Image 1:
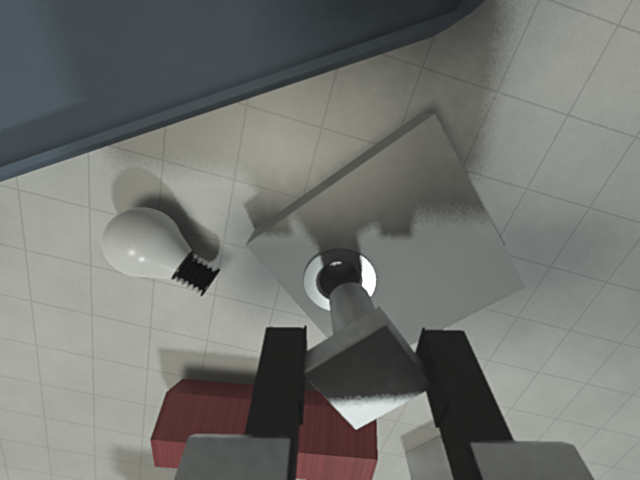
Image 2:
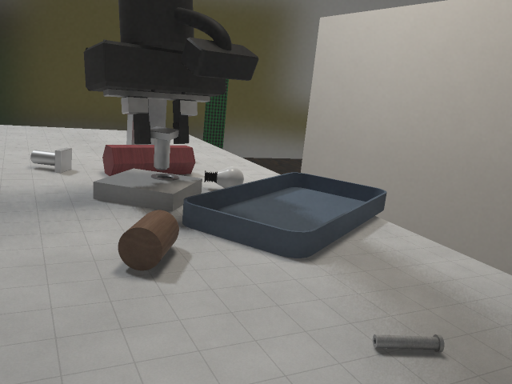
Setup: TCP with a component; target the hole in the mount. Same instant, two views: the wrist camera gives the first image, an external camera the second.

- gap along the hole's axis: 8.1 mm
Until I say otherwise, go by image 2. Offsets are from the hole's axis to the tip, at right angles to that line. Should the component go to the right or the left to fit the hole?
It should go to the right.
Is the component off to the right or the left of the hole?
It's off to the left.
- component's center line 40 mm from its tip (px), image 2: (162, 130)
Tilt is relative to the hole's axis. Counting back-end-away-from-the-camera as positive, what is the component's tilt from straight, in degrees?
-4 degrees
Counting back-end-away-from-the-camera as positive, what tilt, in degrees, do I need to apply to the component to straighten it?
4 degrees
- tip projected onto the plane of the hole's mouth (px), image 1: (347, 286)
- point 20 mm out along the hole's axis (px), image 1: (341, 312)
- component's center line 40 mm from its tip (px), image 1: (369, 379)
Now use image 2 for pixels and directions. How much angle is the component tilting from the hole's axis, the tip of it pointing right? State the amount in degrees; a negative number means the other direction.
+1
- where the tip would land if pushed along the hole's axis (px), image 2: (161, 176)
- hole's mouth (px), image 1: (339, 281)
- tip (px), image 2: (161, 168)
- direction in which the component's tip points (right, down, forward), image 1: [-0.04, -0.34, 0.94]
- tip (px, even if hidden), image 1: (349, 298)
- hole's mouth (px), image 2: (165, 176)
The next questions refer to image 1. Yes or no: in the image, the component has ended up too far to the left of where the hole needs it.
No
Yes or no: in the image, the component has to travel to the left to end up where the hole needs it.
Yes
